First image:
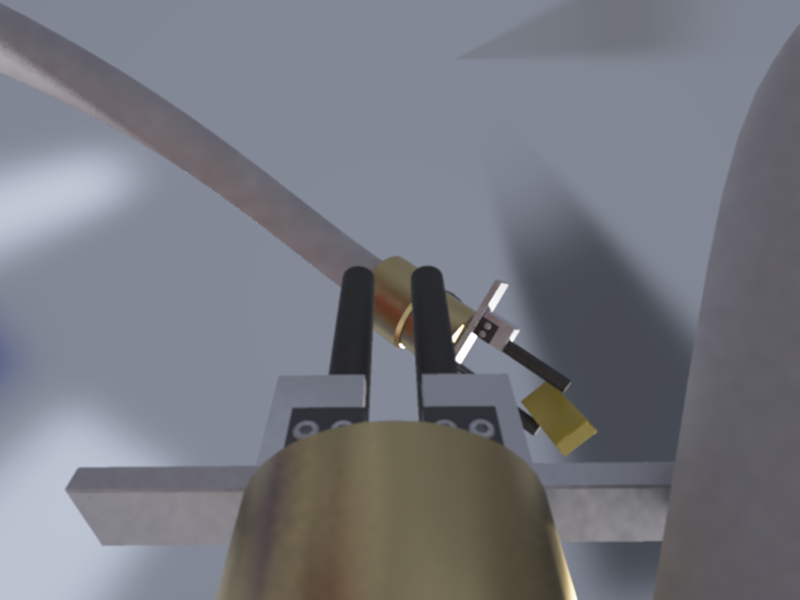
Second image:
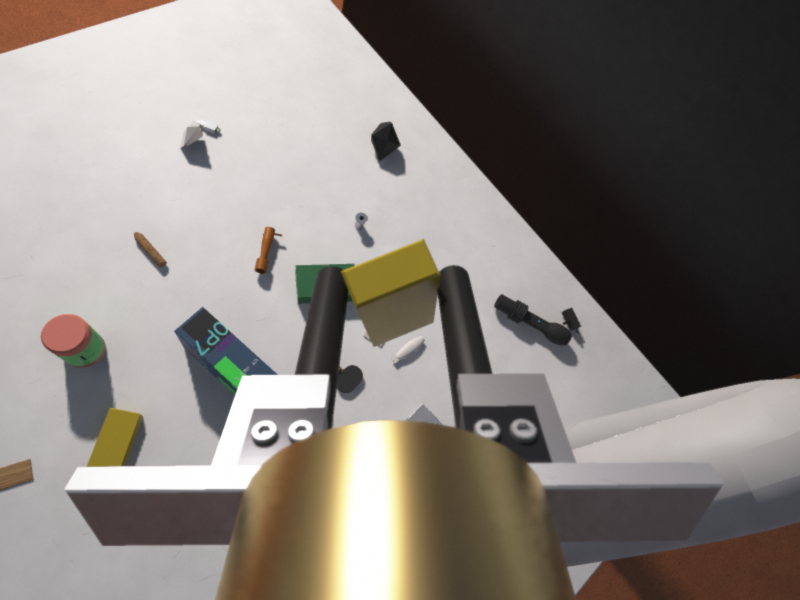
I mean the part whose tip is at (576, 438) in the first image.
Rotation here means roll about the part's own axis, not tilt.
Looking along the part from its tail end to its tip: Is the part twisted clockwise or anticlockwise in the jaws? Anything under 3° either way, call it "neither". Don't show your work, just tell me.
anticlockwise
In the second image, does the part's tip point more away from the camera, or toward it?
away
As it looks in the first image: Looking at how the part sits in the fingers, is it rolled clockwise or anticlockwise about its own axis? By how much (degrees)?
clockwise, 22°
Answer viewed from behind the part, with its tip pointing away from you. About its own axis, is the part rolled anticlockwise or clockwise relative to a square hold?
anticlockwise
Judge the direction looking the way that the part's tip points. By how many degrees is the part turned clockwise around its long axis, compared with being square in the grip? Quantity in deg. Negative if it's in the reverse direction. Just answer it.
-22
